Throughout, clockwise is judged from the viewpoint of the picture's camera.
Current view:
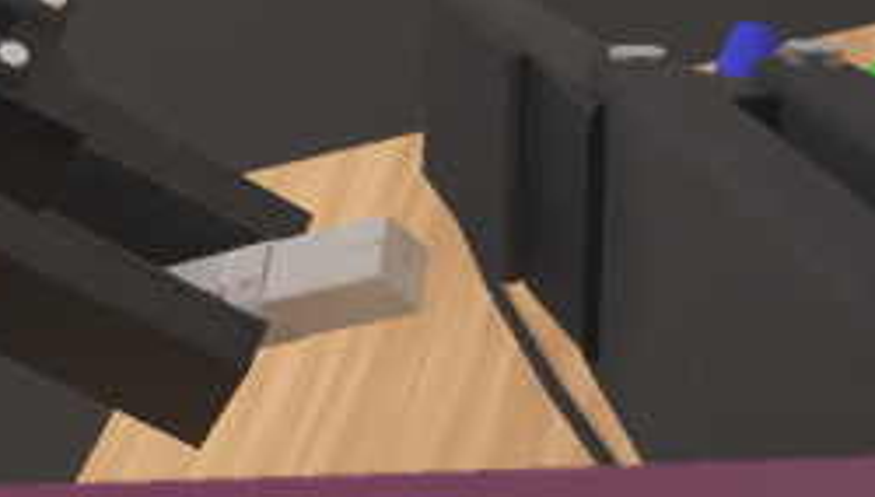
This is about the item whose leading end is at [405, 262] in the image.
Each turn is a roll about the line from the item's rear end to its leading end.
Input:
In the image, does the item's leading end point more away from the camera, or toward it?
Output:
Toward
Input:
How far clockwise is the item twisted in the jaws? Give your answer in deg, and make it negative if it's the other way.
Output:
-14
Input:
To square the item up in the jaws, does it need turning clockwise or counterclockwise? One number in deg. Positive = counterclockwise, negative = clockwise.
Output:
-14
